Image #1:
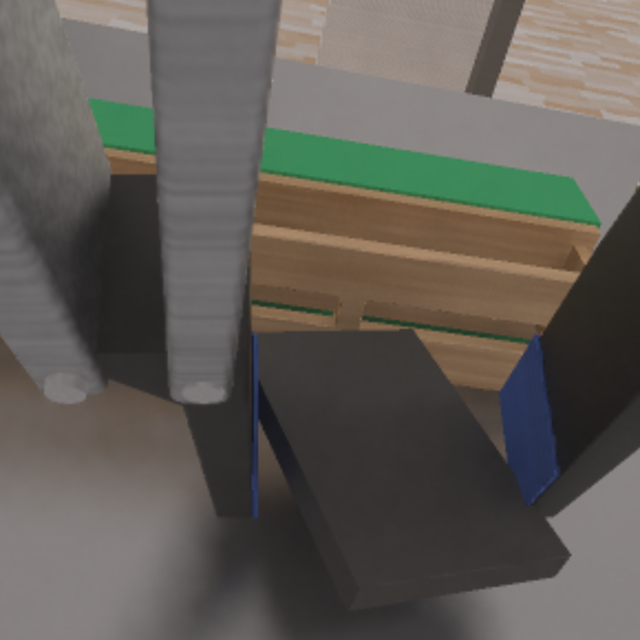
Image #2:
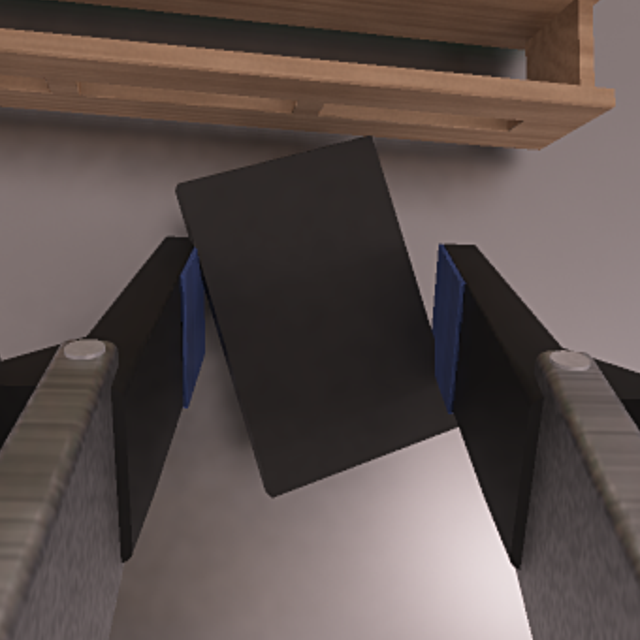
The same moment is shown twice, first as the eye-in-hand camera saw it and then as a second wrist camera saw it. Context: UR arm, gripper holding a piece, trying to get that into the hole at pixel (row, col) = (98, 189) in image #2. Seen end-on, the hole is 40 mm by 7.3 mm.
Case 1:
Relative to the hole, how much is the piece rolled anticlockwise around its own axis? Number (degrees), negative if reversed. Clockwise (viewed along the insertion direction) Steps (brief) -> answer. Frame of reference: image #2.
Across its tip, its midline runs from (175, 186) to (366, 138)
Matched to the hole, that would run from (175, 188) to (368, 136)
So it's rolled about 3° clockwise
Answer: -3
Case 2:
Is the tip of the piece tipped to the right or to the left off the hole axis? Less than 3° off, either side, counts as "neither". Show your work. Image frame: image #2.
Tip at (274, 161)
50 mm back along its center line: (351, 415)
If it were straight, that would be at (266, 430)
The difference has a component of 87.2 px to the right
At about 5.39 px/mm, that's 87.2 / 5.39 = 16.2 mm
Its back end leans asin(16.2 / 50) = 19° that way, so its tip points to the left
Answer: left
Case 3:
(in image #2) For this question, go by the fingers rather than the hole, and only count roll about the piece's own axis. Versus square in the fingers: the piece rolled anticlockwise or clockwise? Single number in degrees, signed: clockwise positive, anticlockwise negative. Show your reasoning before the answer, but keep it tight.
Across its tip, its midline runs from (175, 186) to (366, 138)
Square in the fingers, that would run from (176, 191) to (371, 132)
So it's rolled about 14° clockwise
Answer: 14
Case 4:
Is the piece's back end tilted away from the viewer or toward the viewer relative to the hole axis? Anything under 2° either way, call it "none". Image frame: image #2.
away
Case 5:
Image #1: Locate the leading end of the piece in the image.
(324, 341)
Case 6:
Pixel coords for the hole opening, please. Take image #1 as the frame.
(242, 298)
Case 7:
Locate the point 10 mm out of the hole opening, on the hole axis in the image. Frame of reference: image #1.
(241, 326)
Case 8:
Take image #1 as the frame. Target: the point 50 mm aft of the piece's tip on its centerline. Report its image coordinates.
(439, 539)
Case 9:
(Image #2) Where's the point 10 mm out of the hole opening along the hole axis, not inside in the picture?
(186, 150)
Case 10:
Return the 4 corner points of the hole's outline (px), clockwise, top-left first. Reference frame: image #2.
(75, 81), (297, 101), (291, 113), (80, 95)
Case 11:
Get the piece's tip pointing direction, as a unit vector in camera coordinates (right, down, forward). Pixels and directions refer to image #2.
[-0.29, -0.96, 0.03]
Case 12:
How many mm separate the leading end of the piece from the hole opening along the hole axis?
10.9 mm
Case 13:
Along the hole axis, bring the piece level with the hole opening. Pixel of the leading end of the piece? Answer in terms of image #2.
(276, 106)
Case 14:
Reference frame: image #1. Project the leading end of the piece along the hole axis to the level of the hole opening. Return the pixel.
(321, 311)
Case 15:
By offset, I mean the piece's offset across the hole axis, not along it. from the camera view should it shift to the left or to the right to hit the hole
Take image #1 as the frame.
to the left
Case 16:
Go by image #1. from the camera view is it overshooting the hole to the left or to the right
to the right
